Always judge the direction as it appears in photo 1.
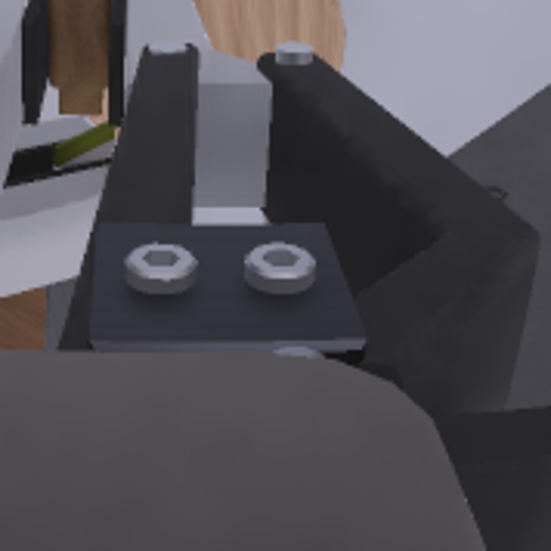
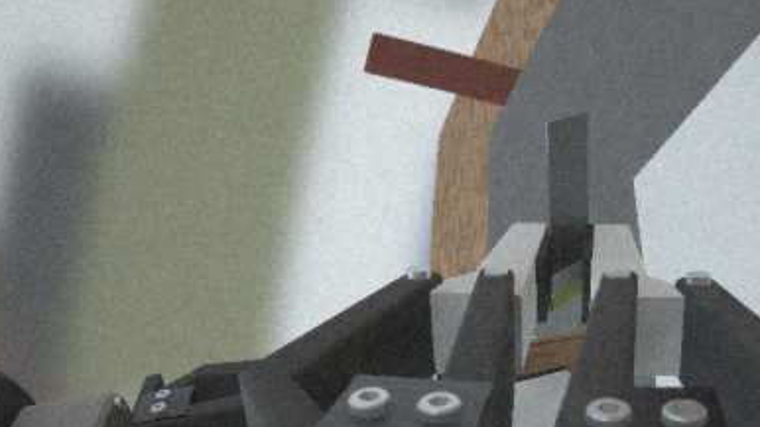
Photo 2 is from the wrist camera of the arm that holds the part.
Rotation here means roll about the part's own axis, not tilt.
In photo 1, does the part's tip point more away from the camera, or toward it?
toward
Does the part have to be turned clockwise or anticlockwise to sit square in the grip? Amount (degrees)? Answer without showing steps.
29.8° clockwise
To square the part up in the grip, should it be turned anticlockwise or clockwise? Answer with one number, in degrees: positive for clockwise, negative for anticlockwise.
29.8
